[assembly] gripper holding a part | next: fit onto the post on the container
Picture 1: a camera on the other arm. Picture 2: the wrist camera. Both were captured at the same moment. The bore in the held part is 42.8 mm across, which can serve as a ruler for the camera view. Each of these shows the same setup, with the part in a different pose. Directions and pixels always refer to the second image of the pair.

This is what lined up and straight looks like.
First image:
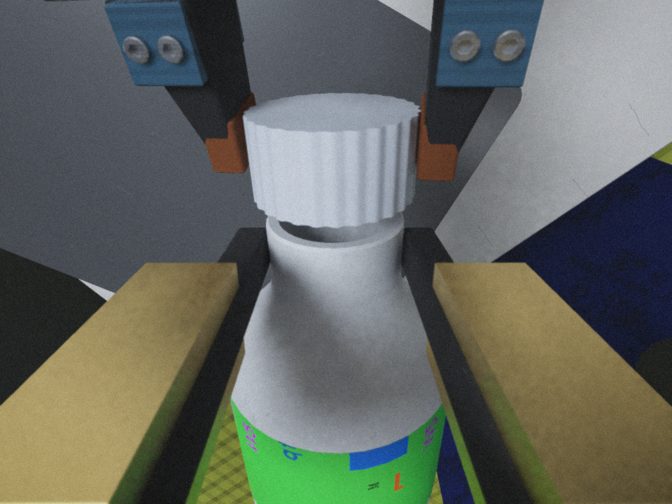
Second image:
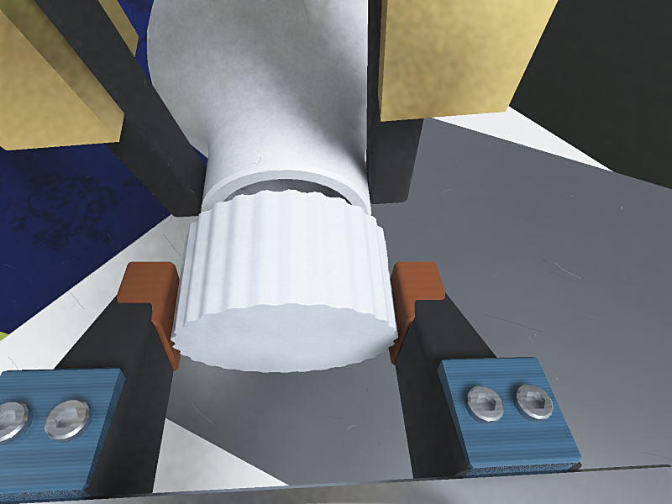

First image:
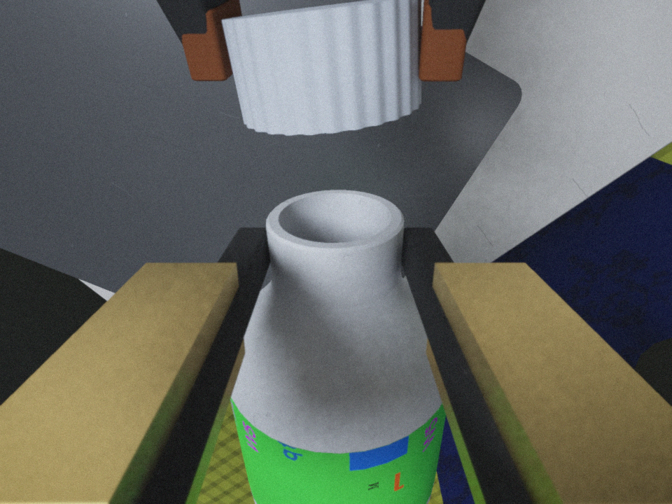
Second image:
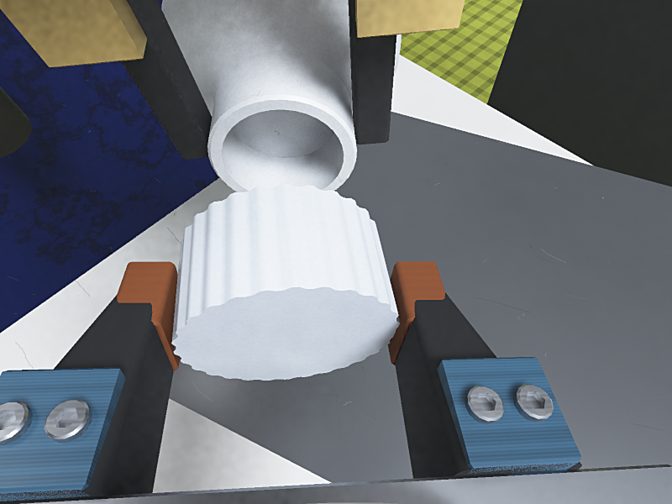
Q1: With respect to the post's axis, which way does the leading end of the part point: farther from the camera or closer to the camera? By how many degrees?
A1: 2 degrees farther

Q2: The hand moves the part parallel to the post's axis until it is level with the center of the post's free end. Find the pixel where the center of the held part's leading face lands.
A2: x=283, y=159

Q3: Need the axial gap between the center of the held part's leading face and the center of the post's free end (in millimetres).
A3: 31.7

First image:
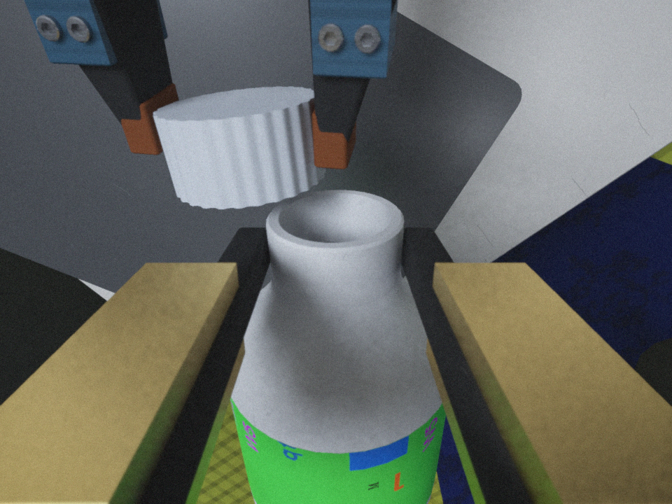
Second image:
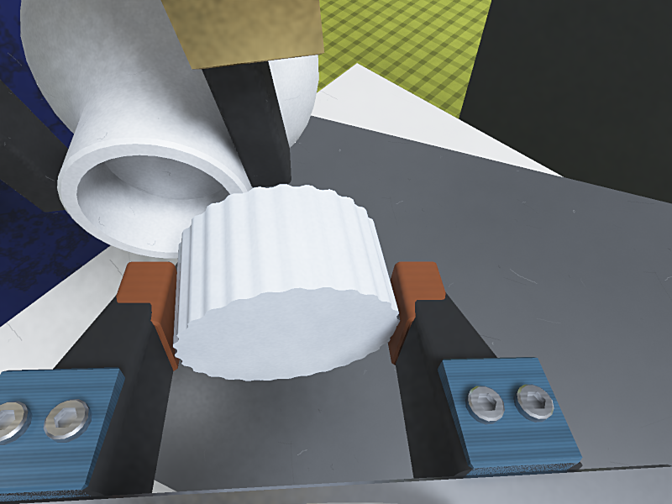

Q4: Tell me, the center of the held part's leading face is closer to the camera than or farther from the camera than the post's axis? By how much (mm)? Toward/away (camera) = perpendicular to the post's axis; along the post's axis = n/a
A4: 1.8 mm farther

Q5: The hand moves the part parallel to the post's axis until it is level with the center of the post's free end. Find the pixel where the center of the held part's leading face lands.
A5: x=280, y=224

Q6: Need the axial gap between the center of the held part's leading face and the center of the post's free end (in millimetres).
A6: 8.5

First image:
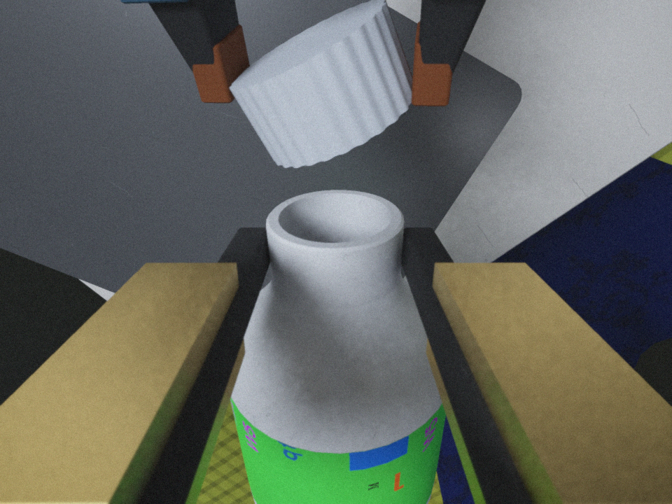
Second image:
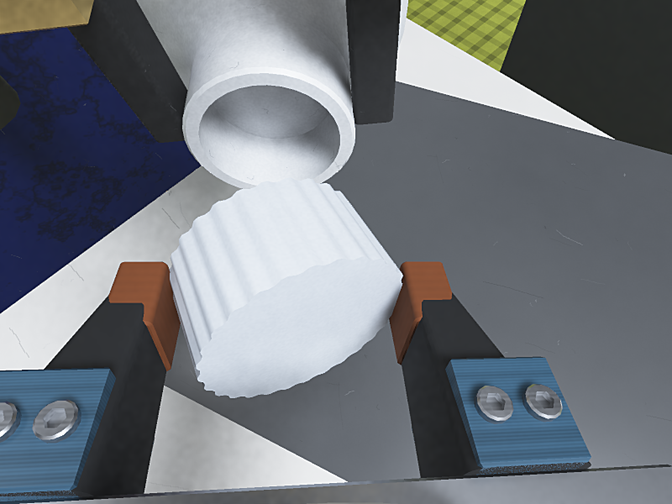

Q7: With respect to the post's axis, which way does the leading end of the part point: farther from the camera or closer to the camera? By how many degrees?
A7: 12 degrees farther

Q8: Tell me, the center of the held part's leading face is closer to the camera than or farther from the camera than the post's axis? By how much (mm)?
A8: 12.5 mm farther

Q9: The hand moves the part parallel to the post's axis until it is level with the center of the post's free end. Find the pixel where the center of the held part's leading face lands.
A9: x=271, y=175

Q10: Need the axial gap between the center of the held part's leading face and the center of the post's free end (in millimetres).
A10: 25.4
